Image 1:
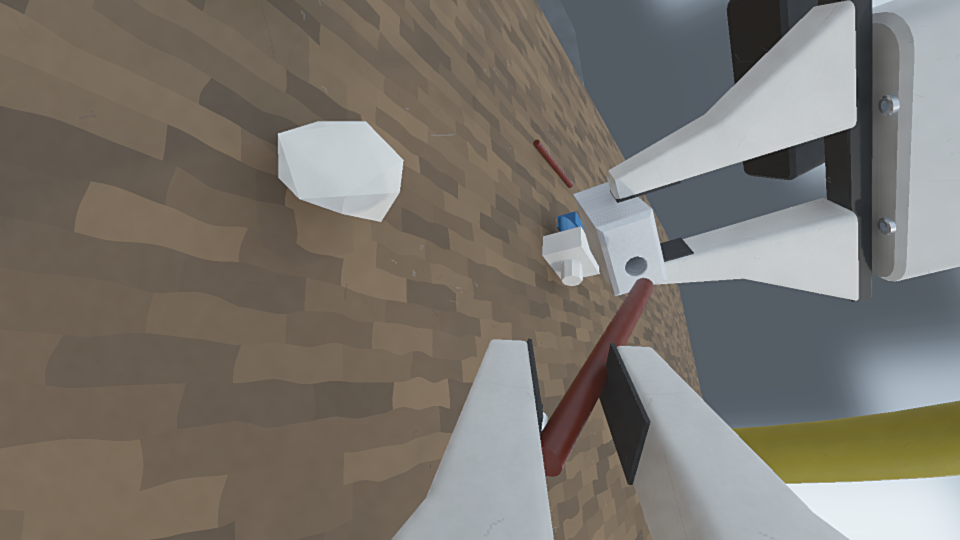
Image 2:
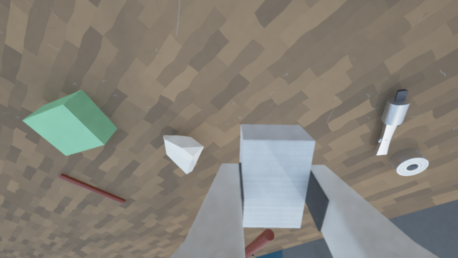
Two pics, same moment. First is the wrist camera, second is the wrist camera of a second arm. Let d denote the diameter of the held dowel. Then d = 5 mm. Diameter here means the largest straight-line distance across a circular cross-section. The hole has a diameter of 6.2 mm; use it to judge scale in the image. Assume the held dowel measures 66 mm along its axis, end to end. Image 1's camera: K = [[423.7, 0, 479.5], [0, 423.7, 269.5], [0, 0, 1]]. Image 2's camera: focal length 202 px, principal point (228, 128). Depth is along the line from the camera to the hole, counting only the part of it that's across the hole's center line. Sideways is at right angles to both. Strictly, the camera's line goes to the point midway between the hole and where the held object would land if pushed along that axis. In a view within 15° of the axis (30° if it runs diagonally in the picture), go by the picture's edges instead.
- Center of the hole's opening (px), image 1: (636, 266)
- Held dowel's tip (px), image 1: (644, 286)
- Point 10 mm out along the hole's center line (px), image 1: (647, 282)
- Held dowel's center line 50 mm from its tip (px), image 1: (582, 394)
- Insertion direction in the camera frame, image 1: [0.03, -0.42, 0.91]
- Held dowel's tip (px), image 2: (269, 234)
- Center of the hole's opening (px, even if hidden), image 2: (274, 215)
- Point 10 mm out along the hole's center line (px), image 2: (272, 233)
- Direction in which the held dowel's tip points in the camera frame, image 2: [0.21, -0.66, -0.72]
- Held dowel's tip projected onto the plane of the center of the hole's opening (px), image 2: (271, 212)
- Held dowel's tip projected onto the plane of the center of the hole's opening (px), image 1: (629, 266)
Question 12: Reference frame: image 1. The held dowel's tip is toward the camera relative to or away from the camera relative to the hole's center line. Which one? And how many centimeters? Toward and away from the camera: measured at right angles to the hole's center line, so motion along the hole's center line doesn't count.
Toward, 0.13 cm
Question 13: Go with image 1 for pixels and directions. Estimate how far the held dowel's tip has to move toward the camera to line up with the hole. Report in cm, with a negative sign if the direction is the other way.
-0.13
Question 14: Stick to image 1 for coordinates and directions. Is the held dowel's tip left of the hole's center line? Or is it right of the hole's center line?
Left
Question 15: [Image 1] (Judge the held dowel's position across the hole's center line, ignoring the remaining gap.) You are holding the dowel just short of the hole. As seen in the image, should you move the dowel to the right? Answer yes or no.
Yes
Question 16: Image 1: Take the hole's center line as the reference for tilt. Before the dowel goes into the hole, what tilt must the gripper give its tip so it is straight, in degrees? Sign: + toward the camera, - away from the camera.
+21°
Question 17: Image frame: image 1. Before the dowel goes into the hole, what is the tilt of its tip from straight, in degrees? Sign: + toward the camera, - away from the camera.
-21°
